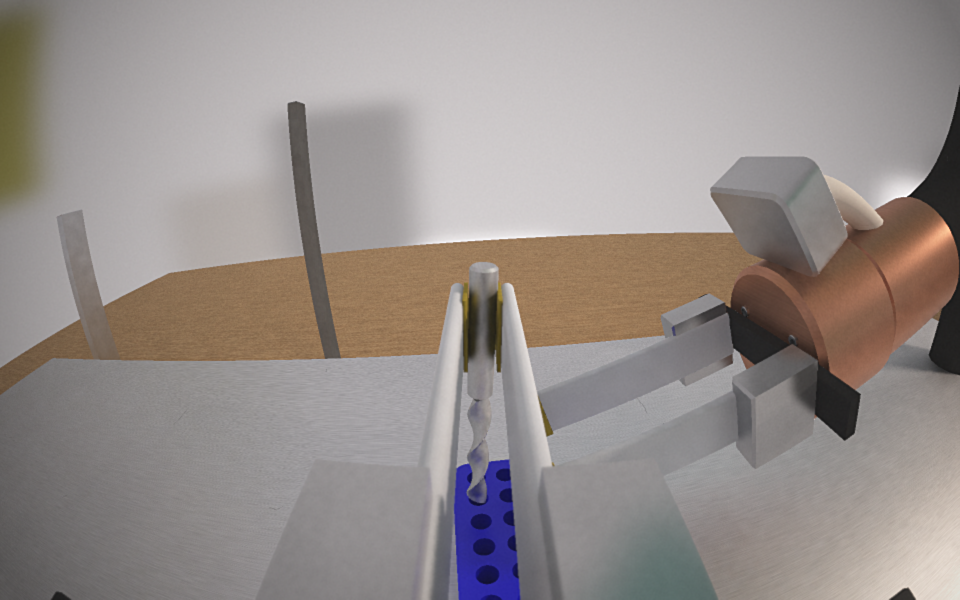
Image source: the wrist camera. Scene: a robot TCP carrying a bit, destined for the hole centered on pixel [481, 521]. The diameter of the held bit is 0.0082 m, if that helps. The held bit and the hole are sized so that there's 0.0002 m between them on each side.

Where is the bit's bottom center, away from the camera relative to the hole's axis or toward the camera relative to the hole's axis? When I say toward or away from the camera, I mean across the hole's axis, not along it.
away
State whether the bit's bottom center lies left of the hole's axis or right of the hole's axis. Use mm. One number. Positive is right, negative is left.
-0.9
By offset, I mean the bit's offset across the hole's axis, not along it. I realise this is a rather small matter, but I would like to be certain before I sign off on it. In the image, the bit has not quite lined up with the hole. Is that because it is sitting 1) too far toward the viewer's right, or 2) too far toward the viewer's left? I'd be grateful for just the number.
2
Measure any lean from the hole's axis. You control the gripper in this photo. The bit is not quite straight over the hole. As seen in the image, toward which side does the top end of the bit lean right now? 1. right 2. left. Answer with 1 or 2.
1
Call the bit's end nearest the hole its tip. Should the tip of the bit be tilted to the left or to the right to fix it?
The tip should be tilted to the right.
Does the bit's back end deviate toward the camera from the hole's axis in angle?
yes
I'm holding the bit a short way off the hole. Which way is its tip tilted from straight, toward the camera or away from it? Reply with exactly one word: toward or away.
away
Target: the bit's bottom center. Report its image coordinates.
x=476, y=498
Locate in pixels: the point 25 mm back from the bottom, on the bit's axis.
x=477, y=455
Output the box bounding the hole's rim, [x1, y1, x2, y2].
[470, 513, 491, 529]
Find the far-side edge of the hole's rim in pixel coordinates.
x=480, y=513
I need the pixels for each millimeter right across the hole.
2.5
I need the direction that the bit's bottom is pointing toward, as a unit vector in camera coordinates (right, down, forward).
[-0.03, 0.93, 0.38]
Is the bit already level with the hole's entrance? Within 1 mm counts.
no
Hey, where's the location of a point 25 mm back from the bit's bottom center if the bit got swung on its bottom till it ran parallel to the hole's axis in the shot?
x=472, y=453
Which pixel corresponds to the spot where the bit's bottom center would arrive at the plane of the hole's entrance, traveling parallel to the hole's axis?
x=478, y=512
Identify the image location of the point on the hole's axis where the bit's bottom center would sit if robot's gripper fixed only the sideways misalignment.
x=479, y=507
